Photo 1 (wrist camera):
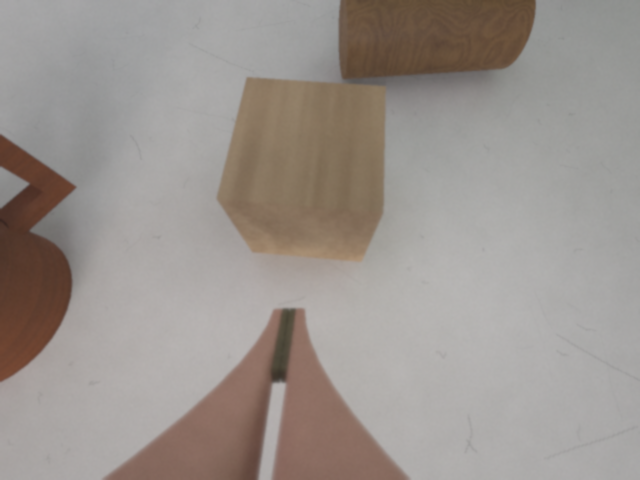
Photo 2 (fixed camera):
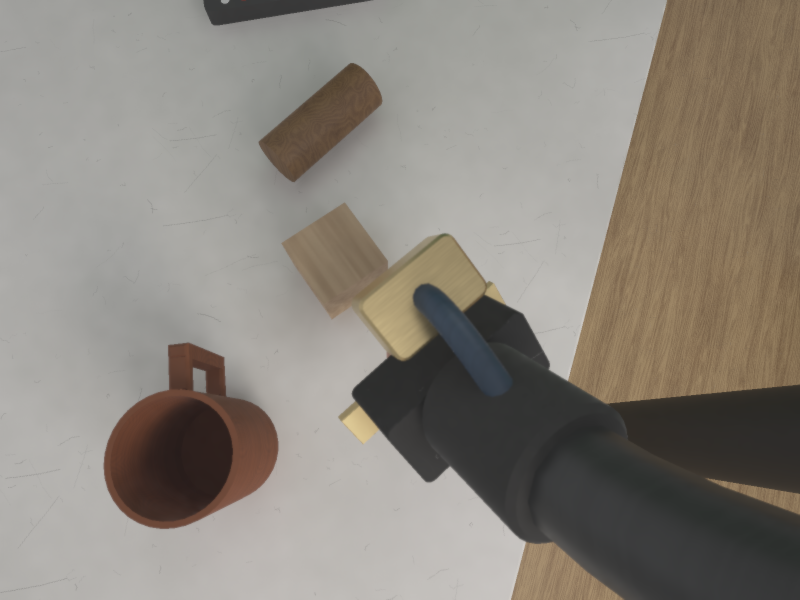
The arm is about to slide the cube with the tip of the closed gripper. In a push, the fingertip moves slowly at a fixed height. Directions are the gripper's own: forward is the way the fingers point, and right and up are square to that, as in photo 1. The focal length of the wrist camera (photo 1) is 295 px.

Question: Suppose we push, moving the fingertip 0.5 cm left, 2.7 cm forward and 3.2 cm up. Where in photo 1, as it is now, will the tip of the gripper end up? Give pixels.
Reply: [279, 201]

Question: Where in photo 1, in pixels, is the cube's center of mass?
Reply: [310, 179]

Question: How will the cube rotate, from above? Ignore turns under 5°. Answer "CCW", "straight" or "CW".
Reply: CW
